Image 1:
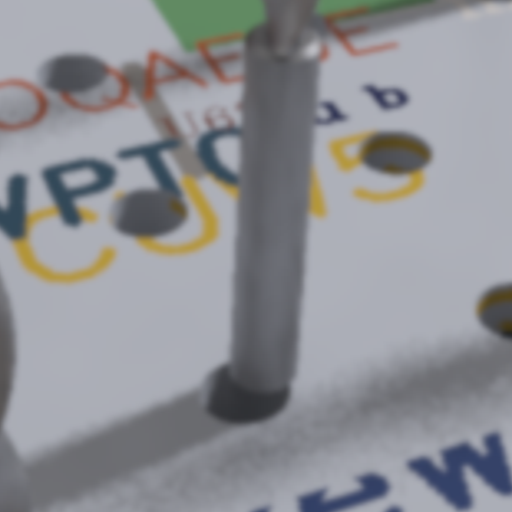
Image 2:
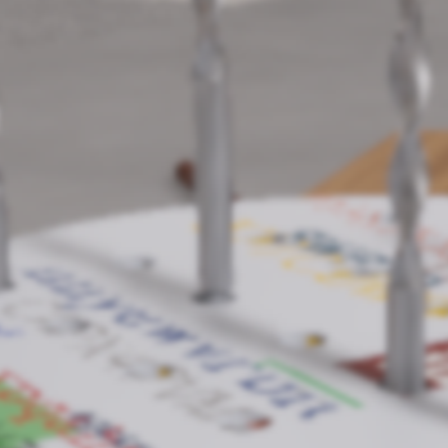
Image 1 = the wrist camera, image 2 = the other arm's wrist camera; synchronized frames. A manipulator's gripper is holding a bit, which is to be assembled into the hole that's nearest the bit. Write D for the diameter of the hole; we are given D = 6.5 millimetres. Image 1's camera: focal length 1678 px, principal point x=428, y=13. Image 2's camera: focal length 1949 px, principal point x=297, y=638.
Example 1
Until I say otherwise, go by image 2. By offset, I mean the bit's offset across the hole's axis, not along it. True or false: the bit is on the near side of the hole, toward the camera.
True
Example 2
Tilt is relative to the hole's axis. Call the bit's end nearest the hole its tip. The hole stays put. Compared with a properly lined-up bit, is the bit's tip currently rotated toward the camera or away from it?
The tip is rotated 3° away from the camera.
